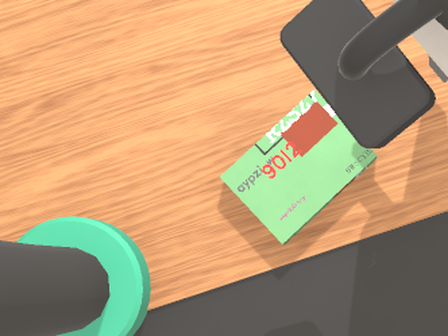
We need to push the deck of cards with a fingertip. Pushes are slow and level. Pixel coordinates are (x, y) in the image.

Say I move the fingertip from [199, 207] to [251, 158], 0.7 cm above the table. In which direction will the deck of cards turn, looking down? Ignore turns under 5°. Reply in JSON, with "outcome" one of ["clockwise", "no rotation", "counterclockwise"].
{"outcome": "clockwise"}
